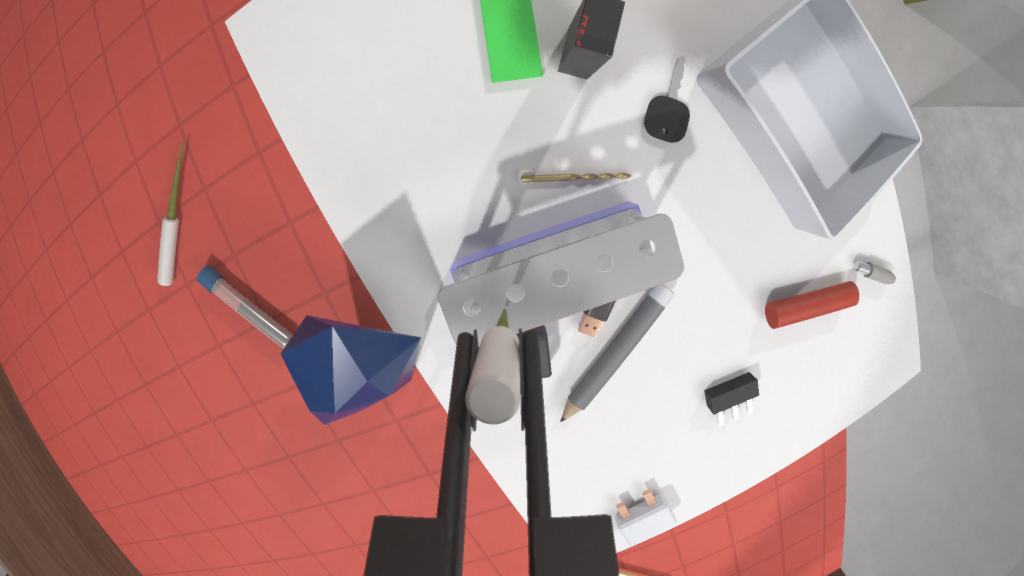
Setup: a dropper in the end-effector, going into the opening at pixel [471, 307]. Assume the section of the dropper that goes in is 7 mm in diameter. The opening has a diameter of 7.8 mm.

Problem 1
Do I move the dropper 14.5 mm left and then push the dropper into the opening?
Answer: Not yet. Swing the dropper's tail end 2° down in the image, pivoting on its tip. Then make that move, and push it straight in.
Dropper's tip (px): [504, 310]
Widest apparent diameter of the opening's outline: 18 px
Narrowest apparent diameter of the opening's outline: 17 px
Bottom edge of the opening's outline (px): [472, 316]
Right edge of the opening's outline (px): [480, 307]
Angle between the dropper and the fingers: 26°
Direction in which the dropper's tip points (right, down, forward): [0.01, -0.16, 0.99]
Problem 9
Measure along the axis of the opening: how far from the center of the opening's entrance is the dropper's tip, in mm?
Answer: Unclear when looking along the axis: about 0 to 16 mm. A side view would settle it.
